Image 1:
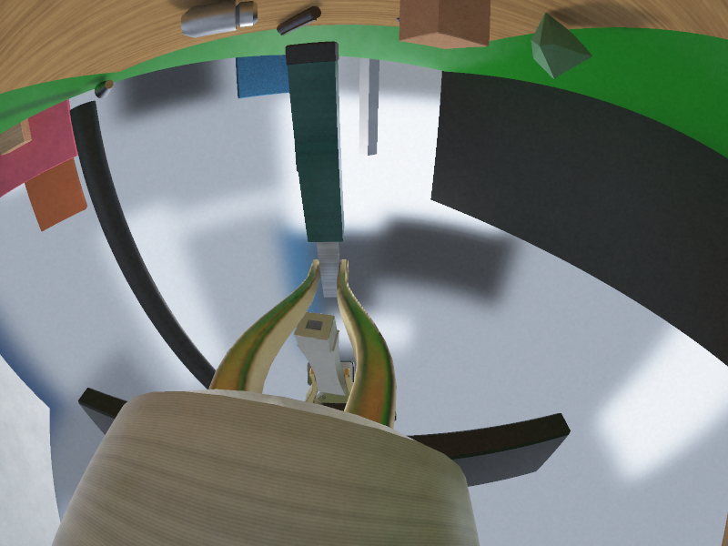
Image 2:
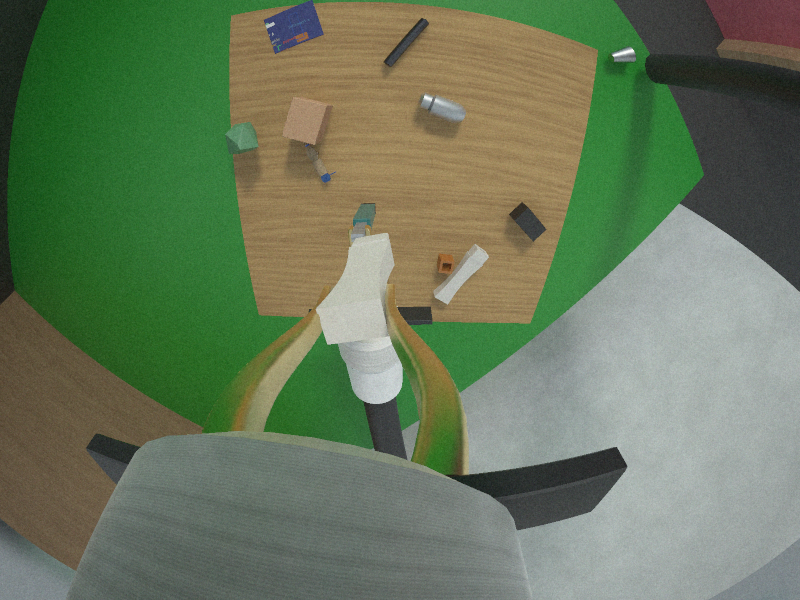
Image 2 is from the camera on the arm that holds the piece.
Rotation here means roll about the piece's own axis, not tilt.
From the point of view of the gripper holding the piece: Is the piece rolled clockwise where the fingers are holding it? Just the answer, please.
no
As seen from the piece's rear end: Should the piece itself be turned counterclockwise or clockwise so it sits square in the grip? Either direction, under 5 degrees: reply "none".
clockwise
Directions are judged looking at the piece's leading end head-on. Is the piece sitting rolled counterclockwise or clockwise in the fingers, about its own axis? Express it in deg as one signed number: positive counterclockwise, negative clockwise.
-9
